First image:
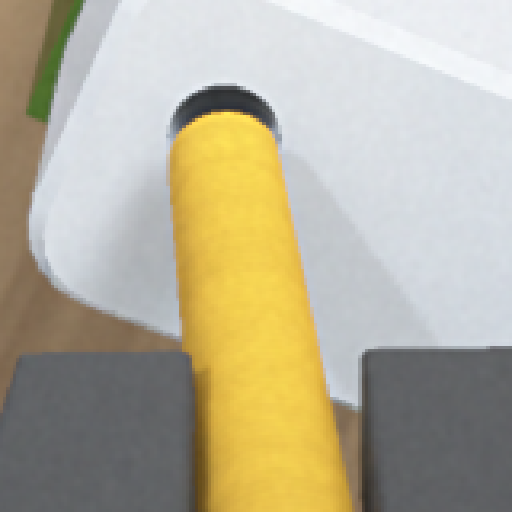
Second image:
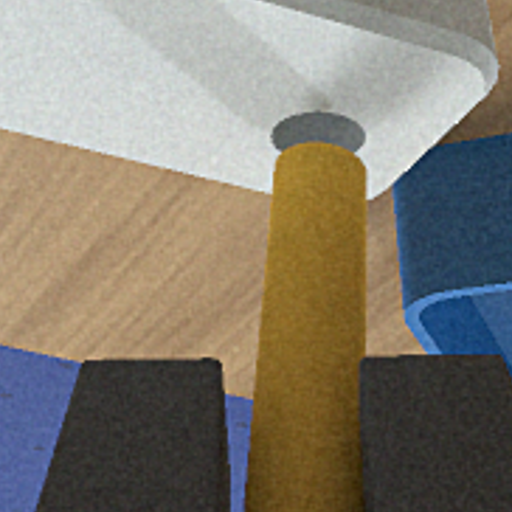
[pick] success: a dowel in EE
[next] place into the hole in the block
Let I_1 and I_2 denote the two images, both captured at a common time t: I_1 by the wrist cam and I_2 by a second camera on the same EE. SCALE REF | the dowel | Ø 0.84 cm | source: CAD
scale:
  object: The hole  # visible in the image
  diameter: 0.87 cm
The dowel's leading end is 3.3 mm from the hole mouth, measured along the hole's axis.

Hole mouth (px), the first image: [224, 137]
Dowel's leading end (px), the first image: [223, 161]
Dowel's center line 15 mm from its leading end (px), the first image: [246, 322]
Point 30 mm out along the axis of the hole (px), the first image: [234, 446]
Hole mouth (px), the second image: [318, 137]
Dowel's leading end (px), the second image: [320, 172]
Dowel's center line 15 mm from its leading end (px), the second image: [312, 341]
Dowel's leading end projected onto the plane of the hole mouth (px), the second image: [319, 138]
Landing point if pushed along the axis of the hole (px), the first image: [222, 137]

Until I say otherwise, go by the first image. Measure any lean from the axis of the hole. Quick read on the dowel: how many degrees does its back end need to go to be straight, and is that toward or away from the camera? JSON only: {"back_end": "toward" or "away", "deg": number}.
{"back_end": "toward", "deg": 7}

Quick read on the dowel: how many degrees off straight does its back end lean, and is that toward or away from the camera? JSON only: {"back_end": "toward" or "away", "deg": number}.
{"back_end": "away", "deg": 7}

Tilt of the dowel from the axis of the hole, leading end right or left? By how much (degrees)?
4 degrees left

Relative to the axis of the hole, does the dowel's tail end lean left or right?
Right

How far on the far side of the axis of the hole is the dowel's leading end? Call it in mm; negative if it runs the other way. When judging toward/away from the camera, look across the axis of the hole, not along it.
-0.1
